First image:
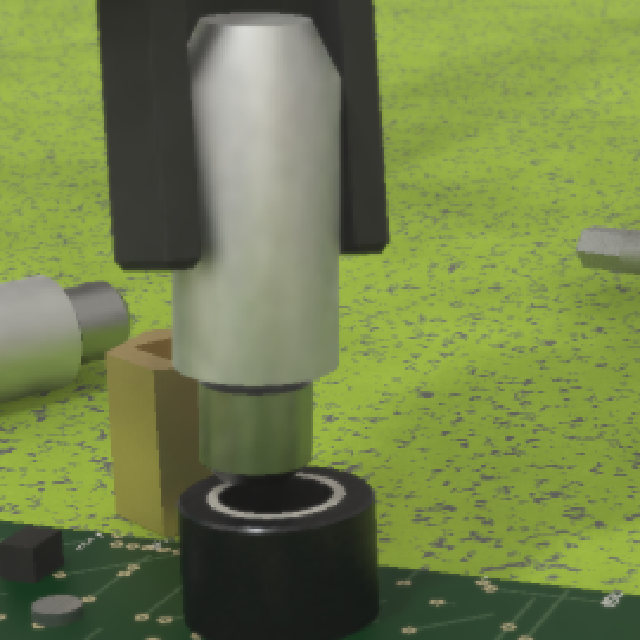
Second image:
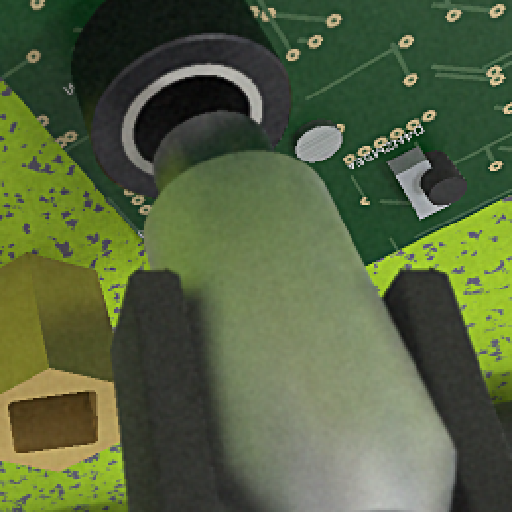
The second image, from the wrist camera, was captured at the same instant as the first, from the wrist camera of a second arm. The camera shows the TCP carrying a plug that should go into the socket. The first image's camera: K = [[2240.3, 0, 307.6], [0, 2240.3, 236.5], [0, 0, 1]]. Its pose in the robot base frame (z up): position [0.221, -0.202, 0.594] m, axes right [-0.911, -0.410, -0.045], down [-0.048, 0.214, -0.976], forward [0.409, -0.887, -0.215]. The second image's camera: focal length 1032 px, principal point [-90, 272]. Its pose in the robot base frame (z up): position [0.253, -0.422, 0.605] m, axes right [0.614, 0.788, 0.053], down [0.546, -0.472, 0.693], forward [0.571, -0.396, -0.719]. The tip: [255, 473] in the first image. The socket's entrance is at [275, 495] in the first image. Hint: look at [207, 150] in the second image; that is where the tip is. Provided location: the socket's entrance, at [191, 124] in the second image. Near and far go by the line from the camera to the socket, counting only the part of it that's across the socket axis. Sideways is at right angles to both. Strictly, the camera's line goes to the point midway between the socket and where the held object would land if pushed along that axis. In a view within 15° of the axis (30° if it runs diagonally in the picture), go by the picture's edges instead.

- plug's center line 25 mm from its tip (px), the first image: [255, 274]
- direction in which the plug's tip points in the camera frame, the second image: [-0.01, -0.68, 0.74]

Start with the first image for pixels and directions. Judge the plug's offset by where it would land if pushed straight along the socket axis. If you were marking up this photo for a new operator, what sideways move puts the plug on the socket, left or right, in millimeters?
Right, 2 mm

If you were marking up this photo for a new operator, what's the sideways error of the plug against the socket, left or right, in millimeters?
Left, 2 mm
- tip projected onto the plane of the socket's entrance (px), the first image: [256, 493]
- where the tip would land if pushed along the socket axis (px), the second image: [201, 137]

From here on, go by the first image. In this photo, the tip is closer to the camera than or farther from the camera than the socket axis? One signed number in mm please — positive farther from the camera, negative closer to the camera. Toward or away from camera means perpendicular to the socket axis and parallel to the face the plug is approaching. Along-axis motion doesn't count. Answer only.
1
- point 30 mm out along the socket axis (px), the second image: [266, 301]
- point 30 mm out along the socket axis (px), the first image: [263, 255]
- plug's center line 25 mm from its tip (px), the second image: [260, 294]
